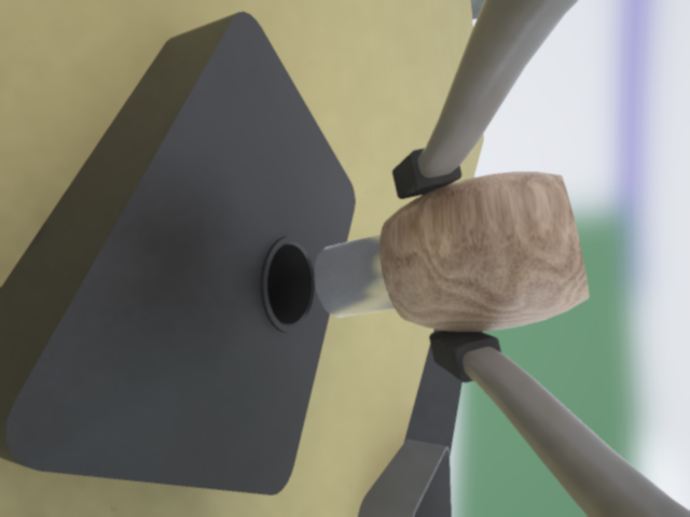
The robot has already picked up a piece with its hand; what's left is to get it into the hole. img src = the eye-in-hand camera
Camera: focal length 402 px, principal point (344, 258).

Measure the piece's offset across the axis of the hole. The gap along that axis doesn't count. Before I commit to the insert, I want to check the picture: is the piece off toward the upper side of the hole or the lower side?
It's off toward the upper side in the picture.

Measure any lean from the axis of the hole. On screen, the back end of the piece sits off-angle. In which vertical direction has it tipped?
Up

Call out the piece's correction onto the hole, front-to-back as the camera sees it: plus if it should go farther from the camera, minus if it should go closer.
-4.4 mm

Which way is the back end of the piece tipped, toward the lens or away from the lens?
Toward the lens

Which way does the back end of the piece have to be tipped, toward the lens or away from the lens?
Away from the lens
